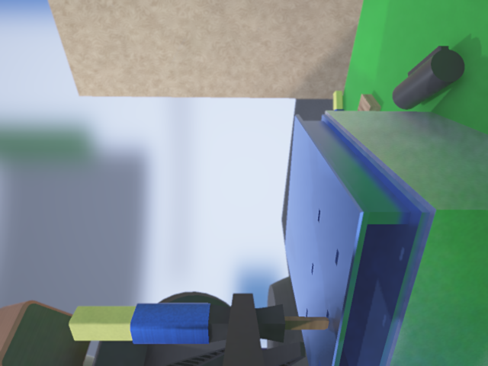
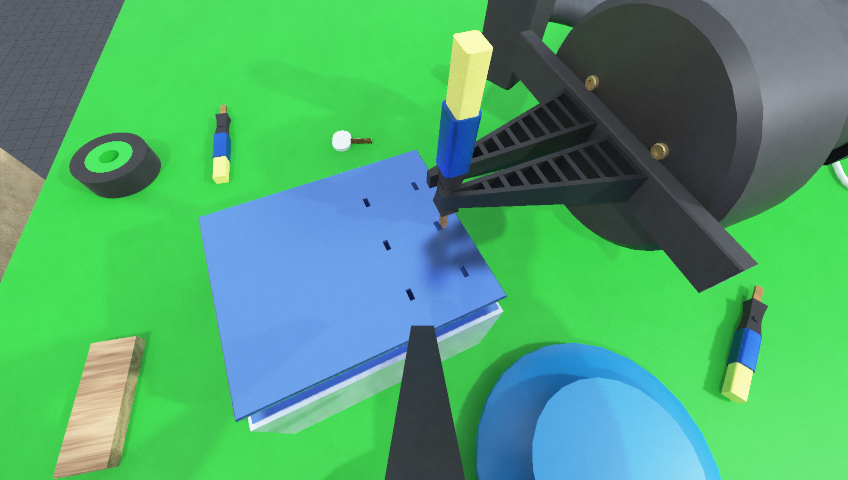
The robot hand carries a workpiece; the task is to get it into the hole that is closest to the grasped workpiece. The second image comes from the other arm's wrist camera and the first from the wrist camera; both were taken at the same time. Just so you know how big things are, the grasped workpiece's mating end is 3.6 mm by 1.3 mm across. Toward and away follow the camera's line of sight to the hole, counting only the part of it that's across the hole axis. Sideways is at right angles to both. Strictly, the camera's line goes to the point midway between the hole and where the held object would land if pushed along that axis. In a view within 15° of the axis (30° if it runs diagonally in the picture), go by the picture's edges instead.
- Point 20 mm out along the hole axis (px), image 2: (442, 191)
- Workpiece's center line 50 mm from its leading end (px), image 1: (141, 323)

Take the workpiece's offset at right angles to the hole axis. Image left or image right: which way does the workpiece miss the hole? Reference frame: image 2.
Image right

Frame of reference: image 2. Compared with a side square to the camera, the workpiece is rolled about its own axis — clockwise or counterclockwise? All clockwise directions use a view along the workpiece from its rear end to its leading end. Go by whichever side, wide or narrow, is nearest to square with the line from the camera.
Counterclockwise
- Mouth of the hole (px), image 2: (437, 225)
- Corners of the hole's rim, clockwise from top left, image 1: (327, 309), (329, 314), (327, 325), (325, 320)
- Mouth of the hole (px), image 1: (327, 317)
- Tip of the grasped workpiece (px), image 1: (327, 323)
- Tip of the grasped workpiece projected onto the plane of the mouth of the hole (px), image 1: (328, 323)
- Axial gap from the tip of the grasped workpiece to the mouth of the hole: 0.2 mm
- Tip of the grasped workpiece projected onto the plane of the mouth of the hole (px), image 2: (442, 225)

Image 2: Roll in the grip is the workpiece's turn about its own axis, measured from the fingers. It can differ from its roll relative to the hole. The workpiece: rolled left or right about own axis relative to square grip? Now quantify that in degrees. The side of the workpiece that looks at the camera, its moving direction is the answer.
Unclear from this view: somewhere between 10 deg left and 18 deg right. A closer look or another angle would help.
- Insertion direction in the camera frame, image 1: [1.00, 0.01, 0.01]
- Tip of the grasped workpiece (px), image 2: (442, 225)
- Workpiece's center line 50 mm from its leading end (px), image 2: (461, 113)

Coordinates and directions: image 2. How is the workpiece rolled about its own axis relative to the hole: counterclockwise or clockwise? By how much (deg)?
Hard to tell from this view: probably between 18 deg clockwise and 10 deg counterclockwise. A closer look or another angle would help.
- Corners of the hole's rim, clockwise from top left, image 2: (433, 222), (437, 220), (442, 229), (438, 231)

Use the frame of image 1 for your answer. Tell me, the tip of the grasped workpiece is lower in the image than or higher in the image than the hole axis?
Lower
